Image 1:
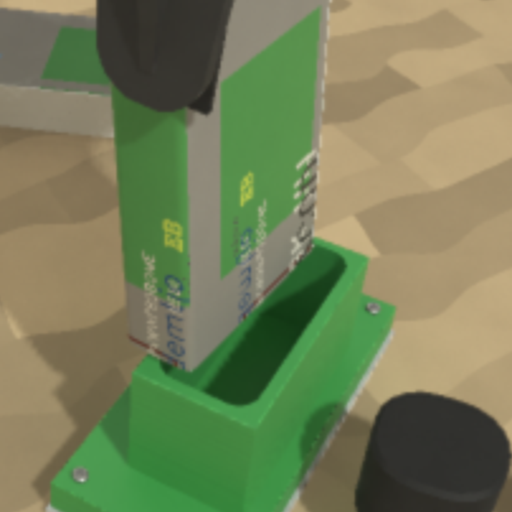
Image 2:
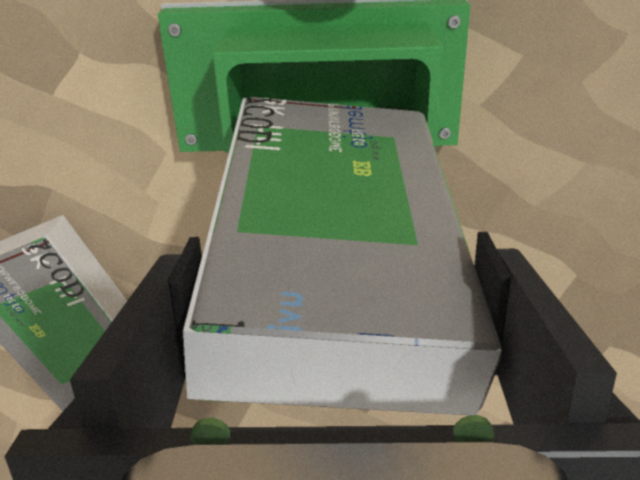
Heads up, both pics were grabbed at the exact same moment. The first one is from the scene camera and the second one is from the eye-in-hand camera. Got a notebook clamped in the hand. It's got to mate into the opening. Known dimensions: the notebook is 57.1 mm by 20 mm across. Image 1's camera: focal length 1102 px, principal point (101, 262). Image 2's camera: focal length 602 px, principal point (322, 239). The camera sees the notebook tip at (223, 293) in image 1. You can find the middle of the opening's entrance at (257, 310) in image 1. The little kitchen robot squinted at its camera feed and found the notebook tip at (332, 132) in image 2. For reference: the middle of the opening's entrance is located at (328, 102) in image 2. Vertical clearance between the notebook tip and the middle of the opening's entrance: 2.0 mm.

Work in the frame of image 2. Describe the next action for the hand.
Swing the notebook's rear end 4.9° towards the camera, pivoting on its tip. Twist it 6.9° counterclockwise, as seen from its rear end. Shift the notebook 9.3 mm towards the camera. Then slide it straight in.

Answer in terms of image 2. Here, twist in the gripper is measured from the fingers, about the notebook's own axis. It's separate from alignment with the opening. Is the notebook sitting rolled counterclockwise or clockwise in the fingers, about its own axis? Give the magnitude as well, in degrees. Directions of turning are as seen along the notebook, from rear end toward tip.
clockwise, 7.0°

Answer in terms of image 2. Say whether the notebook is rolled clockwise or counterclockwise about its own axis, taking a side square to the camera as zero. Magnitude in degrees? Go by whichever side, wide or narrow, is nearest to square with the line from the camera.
clockwise, 7.9°

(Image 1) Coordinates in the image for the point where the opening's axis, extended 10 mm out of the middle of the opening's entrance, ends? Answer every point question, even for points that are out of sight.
(262, 281)

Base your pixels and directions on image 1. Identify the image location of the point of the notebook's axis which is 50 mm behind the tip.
(224, 124)

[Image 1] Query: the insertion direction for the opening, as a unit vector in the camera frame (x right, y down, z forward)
[-0.01, 0.75, 0.67]

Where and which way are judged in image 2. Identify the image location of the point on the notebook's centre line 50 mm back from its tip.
(335, 220)

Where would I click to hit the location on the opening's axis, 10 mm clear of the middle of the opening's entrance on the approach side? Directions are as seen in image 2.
(328, 113)

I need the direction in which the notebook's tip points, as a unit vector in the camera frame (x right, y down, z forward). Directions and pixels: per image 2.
[0.00, -0.59, 0.81]

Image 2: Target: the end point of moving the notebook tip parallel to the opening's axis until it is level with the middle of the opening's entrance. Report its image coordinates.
(332, 130)

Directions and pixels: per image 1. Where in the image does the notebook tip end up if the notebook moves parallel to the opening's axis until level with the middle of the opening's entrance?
(223, 299)

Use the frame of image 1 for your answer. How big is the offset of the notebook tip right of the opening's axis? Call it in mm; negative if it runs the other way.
-9.0

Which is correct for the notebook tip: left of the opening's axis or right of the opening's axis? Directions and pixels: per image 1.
left

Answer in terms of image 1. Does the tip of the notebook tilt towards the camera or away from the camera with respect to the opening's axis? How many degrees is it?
towards, 1.4°
